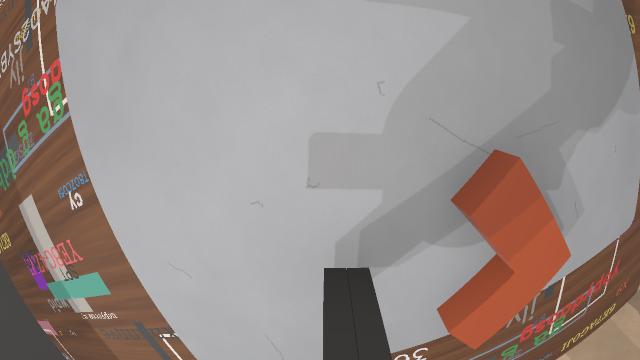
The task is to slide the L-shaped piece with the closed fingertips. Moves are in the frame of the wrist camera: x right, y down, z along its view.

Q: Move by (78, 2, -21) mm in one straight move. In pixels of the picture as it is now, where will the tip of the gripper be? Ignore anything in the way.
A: (532, 286)

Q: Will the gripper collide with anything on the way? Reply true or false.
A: false

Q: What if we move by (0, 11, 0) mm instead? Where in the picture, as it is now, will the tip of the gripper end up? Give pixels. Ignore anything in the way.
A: (344, 308)

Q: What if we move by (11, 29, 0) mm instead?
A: (368, 341)
